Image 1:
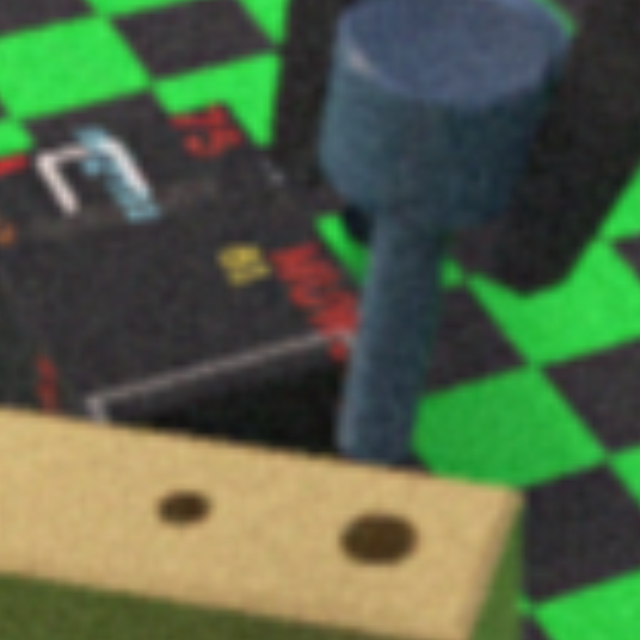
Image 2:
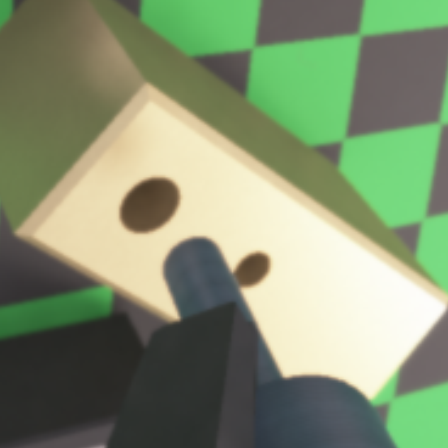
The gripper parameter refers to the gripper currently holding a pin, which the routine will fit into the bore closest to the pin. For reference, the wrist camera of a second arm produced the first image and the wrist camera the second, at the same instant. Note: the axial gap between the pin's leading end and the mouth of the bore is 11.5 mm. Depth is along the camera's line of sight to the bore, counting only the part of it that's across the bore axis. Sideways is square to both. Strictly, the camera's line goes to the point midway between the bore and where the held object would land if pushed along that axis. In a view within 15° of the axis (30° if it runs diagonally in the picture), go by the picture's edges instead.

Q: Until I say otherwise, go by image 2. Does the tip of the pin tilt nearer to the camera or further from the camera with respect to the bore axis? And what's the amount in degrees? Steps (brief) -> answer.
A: Tip at [192, 264]
20 mm back along its center line: [249, 391]
If it were straight, that would be at [275, 398]
The difference has a component of 19.7 px nearer to the camera
At about 7.61 px/mm, that's 19.7 / 7.61 = 2.6 mm
Its tail end leans asin(2.6 / 20) = 7° that way, so its tip points further from the camera
So: further, 7°
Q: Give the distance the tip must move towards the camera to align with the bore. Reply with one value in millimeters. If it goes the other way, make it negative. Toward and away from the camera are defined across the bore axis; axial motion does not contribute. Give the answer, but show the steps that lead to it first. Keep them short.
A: Image 2: tip at [192, 264], bore at [150, 205]
Image 1: tip at [375, 442], bore at [379, 539]
Let g be the gap along the axis, d the offset away from image 2's camera, and s the offset to the right in image 2
s ≈ 0.6 mm
In image 2 it looks 7.5 mm out along the axis: 0.66 g + 0.76 d = 7.5
In image 1 it looks -0.3 mm across the axis (right is positive): -0.82 d - 0.58 s = -0.3
Solving: g = 11.4 mm, d = -0.1 mm
So: -0.1
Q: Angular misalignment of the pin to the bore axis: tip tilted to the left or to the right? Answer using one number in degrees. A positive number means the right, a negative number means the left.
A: +5
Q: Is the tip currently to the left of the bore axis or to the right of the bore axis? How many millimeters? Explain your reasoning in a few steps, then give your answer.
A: Tip at [192, 264], bore at [150, 205]
Gap along the axis ≈ 11.5 mm
Pushed straight in, it lands at [154, 202]
Its miss has a component of 5.2 px to the right
Scale that way ≈ 9.28 px/mm
Offset = 5.2 / 9.28 = 0.6 mm
So: right, 0.6 mm
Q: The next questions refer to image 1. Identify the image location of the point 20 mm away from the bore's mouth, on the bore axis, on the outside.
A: [377, 360]
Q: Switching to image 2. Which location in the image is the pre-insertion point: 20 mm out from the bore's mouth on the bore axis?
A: [220, 321]
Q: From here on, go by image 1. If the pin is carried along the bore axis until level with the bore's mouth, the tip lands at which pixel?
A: [376, 542]
